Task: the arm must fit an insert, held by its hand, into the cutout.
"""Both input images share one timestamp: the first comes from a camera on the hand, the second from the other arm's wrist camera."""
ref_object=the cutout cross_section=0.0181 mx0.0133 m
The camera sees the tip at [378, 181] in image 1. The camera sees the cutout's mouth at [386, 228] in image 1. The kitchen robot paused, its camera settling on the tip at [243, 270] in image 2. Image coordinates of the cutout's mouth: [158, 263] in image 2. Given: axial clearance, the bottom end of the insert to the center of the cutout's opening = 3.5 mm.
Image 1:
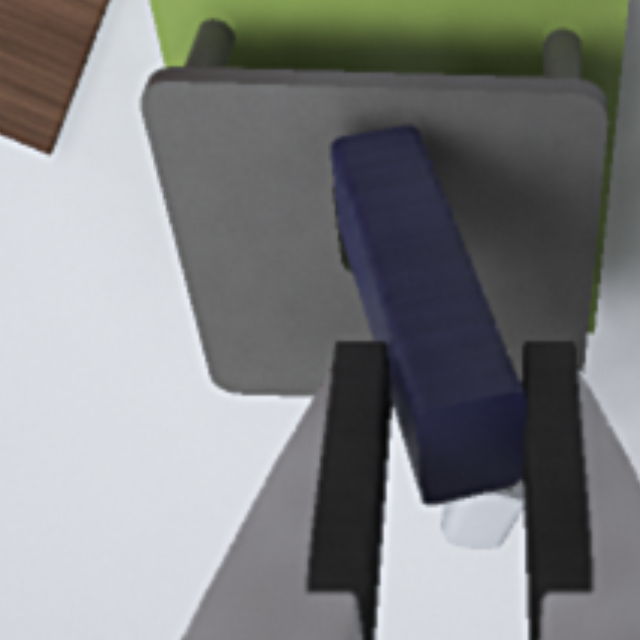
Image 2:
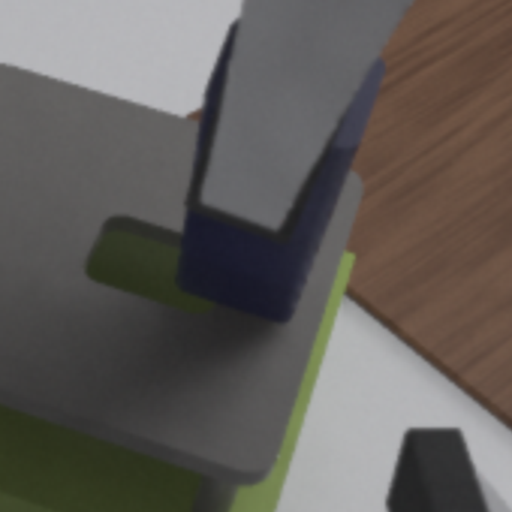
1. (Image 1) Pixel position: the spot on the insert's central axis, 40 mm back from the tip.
[462, 424]

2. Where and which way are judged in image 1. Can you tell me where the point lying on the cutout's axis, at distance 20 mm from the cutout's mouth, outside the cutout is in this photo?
[369, 339]

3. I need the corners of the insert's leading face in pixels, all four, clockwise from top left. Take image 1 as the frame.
[328, 138], [419, 122], [424, 221], [340, 237]

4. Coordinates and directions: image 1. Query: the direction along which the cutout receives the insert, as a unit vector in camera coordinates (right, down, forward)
[0.05, -0.74, 0.67]

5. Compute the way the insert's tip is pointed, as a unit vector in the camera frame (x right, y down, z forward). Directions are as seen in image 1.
[-0.27, -0.70, 0.66]

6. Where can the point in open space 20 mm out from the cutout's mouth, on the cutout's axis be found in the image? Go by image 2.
[182, 149]

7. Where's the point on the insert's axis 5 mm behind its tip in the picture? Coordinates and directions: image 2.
[247, 253]

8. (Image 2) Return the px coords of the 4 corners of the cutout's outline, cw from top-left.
[109, 210], [236, 250], [209, 319], [77, 276]

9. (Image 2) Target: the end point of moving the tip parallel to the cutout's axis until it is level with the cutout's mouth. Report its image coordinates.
[237, 288]

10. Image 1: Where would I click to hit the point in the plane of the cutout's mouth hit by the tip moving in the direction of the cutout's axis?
[381, 163]

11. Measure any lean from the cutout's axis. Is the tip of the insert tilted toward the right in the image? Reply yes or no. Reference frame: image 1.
no

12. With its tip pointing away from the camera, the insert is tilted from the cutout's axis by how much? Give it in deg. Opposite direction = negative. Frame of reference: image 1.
4

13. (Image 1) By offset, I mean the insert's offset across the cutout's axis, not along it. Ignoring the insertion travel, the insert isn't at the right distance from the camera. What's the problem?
It's too close to the camera.

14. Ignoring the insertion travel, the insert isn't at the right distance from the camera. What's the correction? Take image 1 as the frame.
Move it farther from the camera.

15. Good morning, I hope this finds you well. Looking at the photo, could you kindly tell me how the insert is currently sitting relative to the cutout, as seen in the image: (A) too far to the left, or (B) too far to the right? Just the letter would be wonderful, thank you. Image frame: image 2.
B

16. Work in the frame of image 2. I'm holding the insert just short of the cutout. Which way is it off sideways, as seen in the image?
Right.
